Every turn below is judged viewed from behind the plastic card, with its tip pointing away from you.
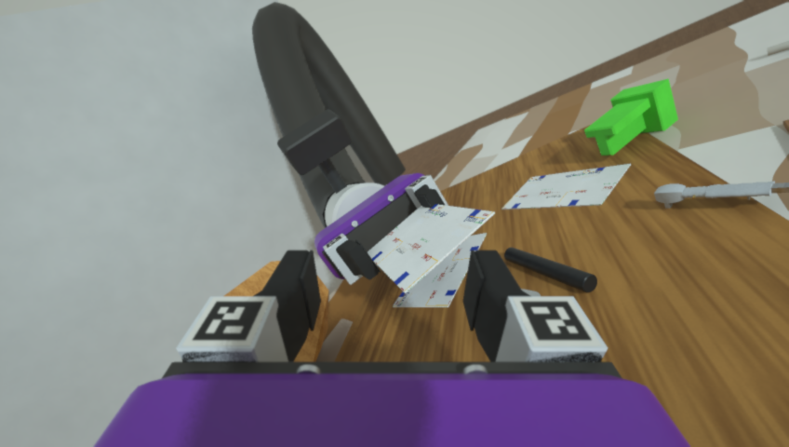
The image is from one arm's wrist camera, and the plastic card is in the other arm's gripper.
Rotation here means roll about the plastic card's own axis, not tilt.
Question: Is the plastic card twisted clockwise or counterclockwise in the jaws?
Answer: Clockwise
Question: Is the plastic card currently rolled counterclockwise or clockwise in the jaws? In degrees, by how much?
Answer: Clockwise, 5 deg
